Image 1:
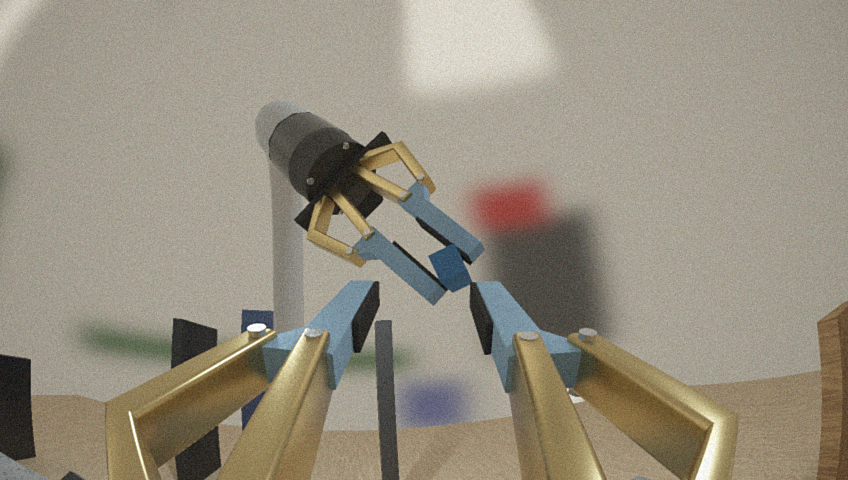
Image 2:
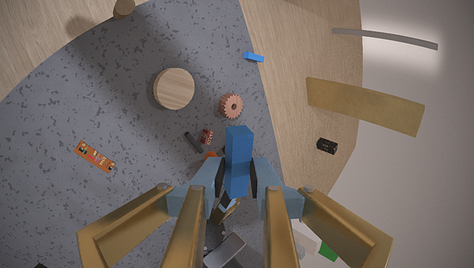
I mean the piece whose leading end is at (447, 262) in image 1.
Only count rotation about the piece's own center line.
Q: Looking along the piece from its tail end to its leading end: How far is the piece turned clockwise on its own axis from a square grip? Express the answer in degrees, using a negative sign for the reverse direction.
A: -22
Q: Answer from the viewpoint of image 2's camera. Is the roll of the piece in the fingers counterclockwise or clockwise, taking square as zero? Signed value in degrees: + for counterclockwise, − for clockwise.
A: 22
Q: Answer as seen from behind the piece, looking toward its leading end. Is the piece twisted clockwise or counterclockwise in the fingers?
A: Counterclockwise
